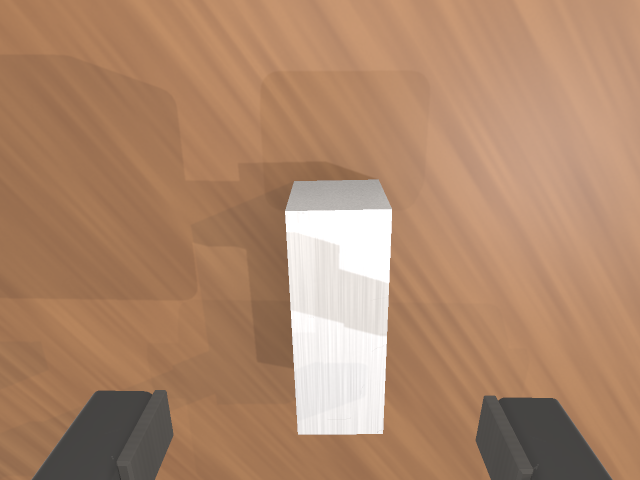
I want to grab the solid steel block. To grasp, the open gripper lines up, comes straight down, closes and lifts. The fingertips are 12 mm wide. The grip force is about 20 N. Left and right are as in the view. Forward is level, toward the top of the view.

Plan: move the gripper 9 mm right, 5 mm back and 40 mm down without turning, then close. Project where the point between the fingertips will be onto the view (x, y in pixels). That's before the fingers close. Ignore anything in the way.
[355, 323]

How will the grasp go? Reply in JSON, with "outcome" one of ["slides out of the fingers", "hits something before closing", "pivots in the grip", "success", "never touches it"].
{"outcome": "success"}
